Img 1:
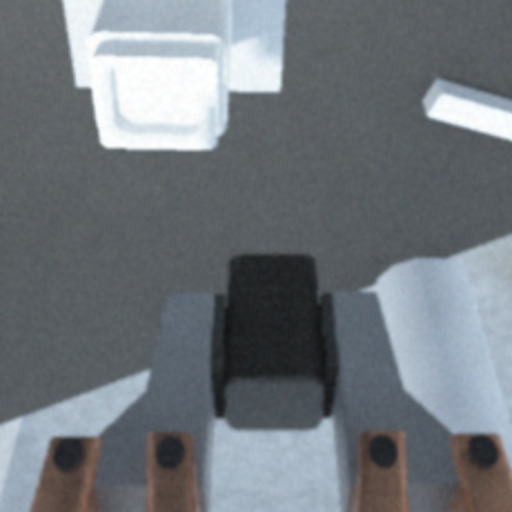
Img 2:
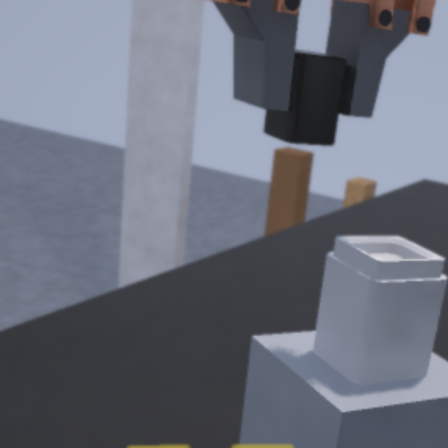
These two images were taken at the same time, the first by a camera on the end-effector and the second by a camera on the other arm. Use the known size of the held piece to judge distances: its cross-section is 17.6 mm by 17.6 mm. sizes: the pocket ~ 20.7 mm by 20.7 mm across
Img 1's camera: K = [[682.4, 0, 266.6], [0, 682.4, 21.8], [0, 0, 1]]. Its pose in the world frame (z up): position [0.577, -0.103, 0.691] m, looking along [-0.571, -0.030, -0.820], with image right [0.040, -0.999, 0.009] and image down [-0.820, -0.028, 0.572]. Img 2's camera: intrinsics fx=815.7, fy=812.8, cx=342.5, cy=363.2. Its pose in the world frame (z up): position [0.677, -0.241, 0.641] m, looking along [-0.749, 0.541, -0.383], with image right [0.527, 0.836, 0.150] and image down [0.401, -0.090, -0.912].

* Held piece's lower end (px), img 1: x=272, y=279
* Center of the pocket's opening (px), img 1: x=156, y=105
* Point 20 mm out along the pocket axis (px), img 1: x=143, y=173
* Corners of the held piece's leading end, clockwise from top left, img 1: x=231, y=254, x=314, y=254, x=310, y=303, x=233, y=303
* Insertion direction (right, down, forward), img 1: [-0.01, -0.57, 0.82]
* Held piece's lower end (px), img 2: x=298, y=139
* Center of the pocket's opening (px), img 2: x=389, y=248
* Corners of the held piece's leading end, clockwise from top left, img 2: x=262, y=132, x=307, y=135, x=335, y=146, x=289, y=143
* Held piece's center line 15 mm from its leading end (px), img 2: x=305, y=89
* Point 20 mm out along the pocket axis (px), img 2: x=400, y=186
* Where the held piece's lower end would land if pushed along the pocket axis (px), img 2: x=287, y=229
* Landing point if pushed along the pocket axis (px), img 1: x=270, y=174

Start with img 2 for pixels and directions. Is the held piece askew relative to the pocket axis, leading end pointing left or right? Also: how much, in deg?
0 degrees

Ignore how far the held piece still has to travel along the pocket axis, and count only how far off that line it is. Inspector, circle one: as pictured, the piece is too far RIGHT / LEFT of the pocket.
Left

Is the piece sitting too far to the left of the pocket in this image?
Yes

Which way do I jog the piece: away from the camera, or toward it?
toward

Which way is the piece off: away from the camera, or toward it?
away
